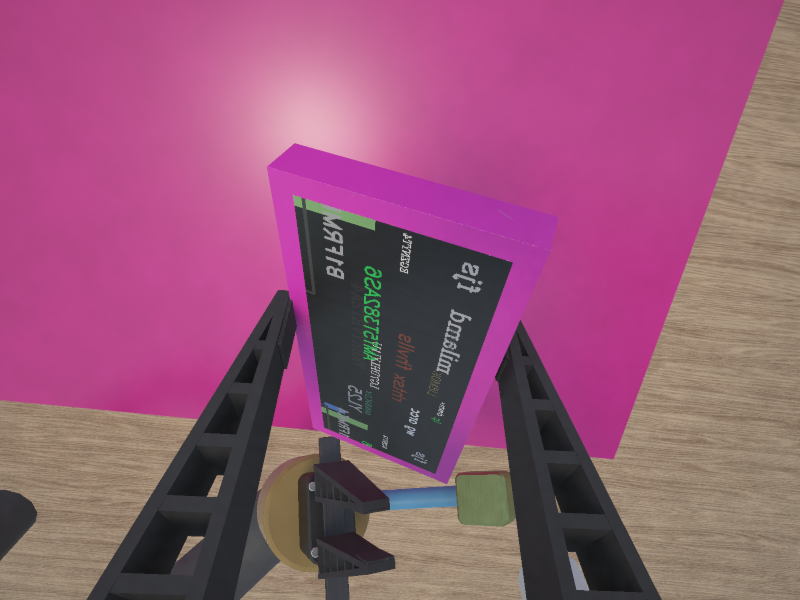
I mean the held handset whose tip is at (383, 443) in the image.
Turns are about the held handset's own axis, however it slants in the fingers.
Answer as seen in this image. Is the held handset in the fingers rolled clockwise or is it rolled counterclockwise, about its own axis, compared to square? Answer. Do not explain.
Clockwise
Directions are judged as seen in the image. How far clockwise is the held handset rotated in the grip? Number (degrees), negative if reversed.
20
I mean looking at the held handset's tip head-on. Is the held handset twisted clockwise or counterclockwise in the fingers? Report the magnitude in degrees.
20 degrees counterclockwise
